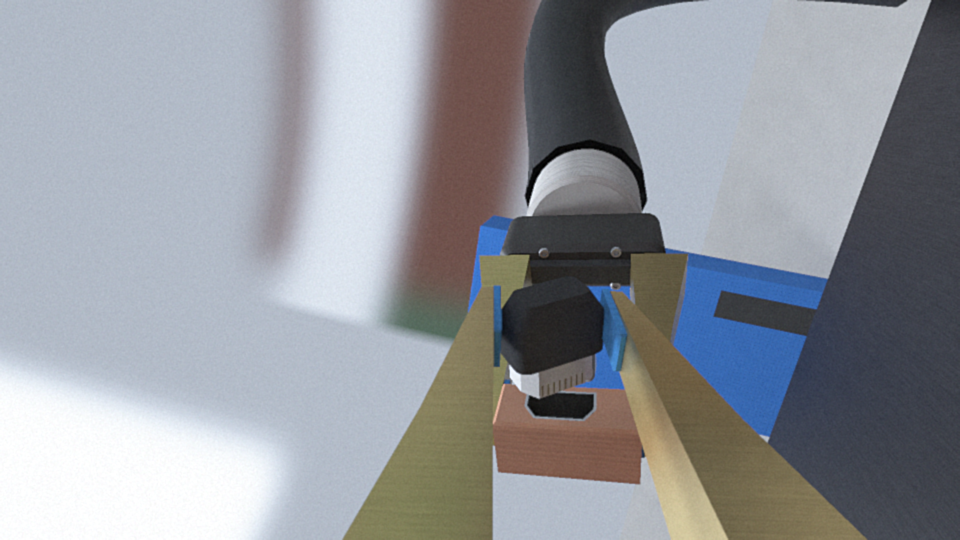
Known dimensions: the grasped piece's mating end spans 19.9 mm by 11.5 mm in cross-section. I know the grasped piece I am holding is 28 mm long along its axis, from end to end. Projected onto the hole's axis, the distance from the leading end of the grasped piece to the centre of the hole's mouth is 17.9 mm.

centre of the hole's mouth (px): [560, 404]
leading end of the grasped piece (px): [551, 379]
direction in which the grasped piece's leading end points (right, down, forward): [0.07, 0.90, 0.44]
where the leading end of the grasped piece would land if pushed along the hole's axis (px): [554, 429]
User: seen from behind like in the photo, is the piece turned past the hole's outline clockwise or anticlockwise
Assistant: anticlockwise
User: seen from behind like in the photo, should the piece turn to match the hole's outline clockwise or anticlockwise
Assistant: clockwise
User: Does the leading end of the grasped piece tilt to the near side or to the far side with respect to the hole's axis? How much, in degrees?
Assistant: far side, 0.8°
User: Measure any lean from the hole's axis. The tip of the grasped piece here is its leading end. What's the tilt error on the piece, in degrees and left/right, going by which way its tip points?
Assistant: 2.0° left
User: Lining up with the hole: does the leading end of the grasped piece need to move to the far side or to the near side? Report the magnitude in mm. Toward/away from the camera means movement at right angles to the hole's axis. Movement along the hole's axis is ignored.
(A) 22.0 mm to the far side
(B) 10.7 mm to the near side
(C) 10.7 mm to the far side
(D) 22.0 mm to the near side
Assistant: C
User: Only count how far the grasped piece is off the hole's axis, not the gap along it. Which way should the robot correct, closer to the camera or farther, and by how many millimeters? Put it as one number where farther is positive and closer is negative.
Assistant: +10.7 mm
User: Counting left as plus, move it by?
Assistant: -1.9 mm
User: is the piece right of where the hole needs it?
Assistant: no
